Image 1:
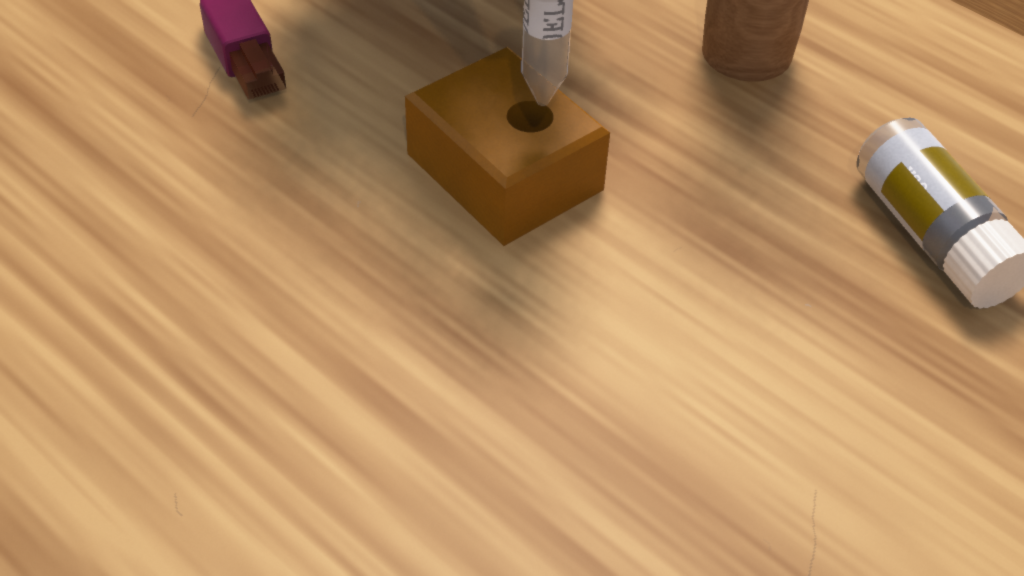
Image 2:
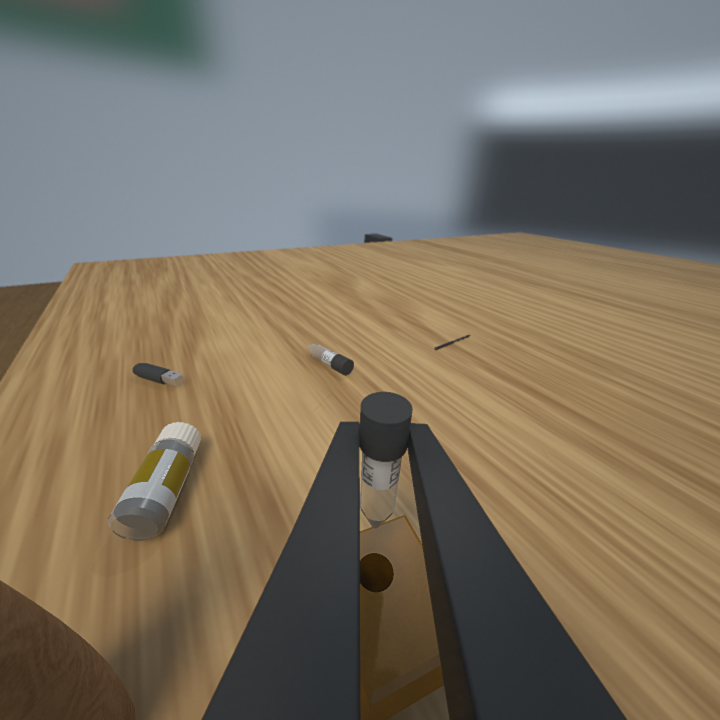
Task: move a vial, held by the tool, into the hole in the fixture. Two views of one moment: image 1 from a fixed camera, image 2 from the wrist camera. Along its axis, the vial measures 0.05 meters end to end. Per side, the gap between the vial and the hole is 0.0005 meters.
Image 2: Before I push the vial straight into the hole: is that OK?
No. Move the vial 1.5 mm to the right and 8.6 mm nearer to the camera. Then push it straight in.
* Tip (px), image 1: (542,102)
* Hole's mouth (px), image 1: (530,116)
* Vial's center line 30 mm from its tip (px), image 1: (548,6)
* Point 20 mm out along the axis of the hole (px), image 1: (532,57)
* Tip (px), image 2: (375,524)
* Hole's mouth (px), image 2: (375,571)
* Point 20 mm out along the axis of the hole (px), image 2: (379,535)
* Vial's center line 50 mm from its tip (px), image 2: (386,407)
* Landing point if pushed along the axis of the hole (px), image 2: (373,545)
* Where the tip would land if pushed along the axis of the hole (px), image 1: (540,138)
